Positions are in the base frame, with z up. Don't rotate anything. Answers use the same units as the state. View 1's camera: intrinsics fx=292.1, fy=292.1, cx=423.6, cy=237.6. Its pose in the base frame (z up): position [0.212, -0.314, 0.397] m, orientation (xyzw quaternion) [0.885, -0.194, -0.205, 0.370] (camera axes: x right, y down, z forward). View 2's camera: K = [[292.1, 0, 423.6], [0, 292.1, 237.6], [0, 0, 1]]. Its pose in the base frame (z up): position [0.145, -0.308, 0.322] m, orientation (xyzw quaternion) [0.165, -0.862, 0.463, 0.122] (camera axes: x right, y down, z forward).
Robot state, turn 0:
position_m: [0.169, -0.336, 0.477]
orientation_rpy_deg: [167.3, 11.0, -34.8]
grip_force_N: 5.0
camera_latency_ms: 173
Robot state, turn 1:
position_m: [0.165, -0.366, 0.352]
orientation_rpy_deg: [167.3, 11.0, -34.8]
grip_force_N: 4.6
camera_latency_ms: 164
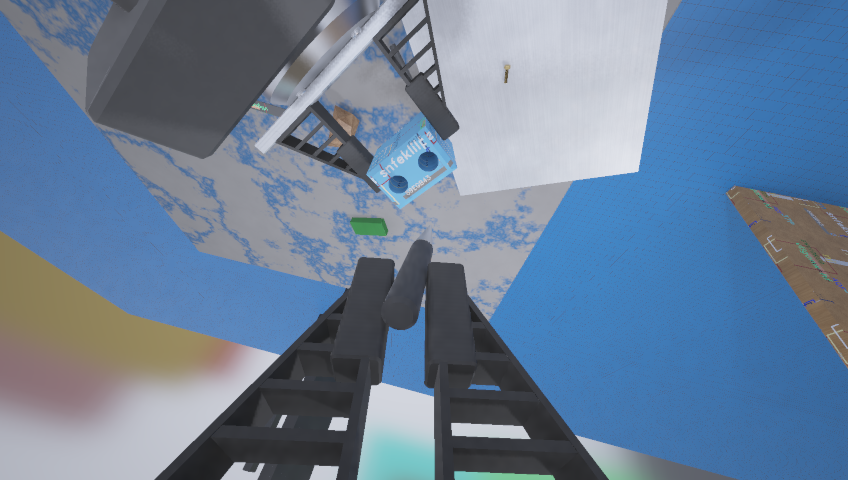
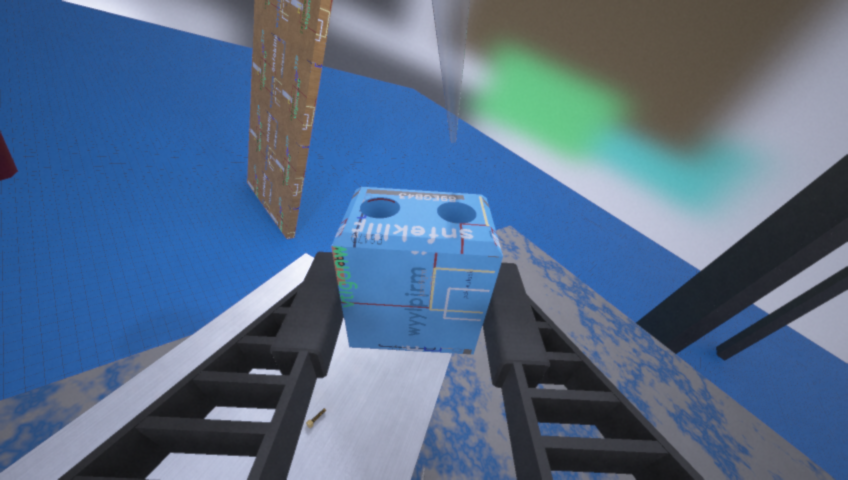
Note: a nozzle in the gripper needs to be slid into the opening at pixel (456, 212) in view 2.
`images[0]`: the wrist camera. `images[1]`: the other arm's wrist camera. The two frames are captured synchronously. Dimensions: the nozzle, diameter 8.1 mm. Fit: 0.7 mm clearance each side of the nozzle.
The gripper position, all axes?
[0.165, -0.366, 0.352]
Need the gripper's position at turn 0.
[0.169, -0.336, 0.477]
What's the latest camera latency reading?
164 ms
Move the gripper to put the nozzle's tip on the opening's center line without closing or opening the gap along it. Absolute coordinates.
[0.160, -0.343, 0.351]
